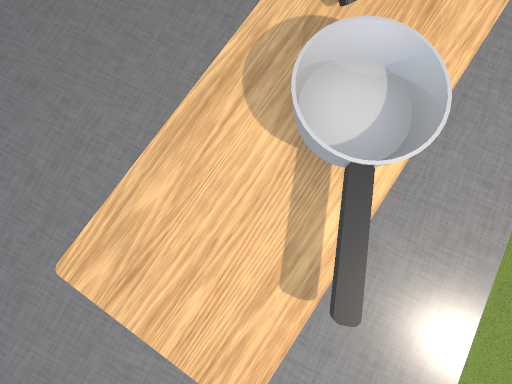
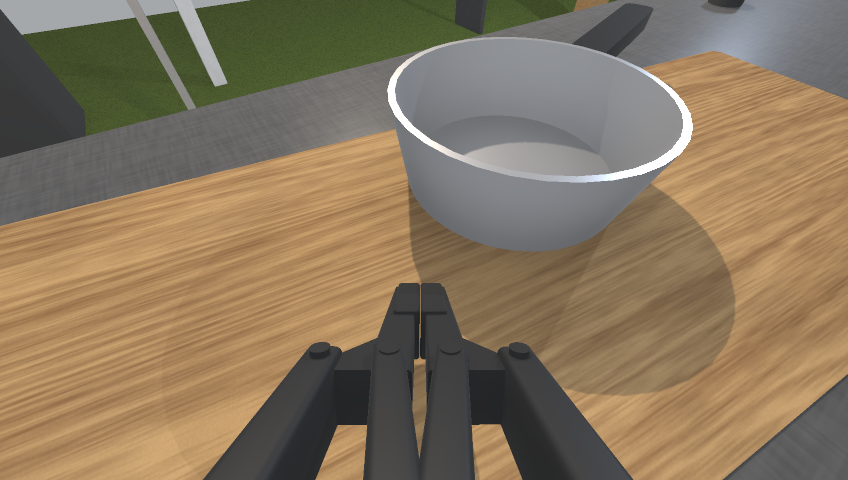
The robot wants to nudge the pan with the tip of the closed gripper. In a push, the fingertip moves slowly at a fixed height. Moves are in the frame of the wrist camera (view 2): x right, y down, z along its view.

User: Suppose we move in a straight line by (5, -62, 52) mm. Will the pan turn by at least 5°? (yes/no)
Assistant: yes

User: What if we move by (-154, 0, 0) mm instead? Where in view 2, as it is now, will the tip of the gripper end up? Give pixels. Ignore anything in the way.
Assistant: (0, 303)

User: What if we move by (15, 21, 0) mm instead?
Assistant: (461, 360)

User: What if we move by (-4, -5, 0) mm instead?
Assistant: (409, 289)
